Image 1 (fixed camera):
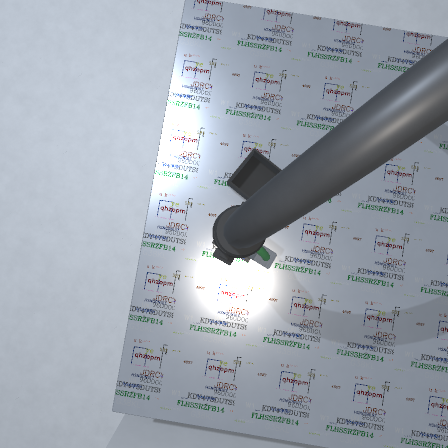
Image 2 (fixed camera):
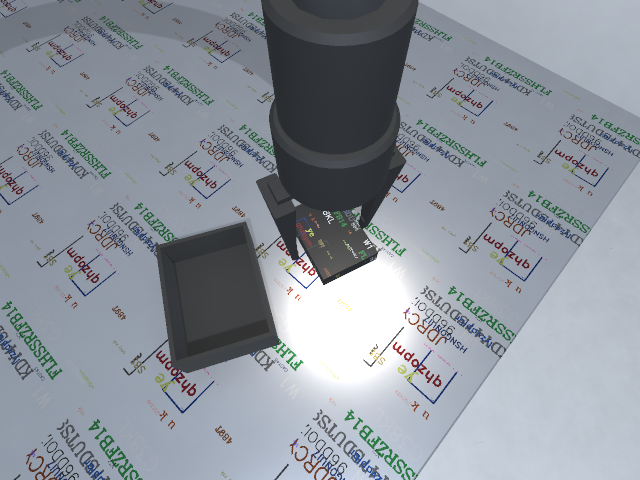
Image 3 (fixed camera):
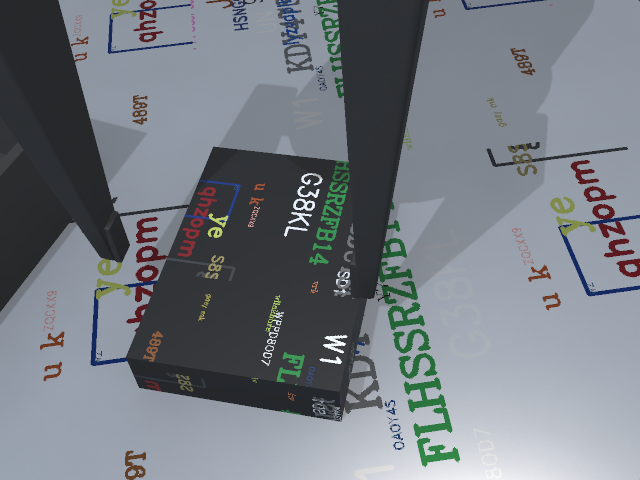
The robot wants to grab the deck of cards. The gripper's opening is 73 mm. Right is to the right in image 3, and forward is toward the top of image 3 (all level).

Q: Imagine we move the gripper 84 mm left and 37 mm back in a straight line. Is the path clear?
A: No
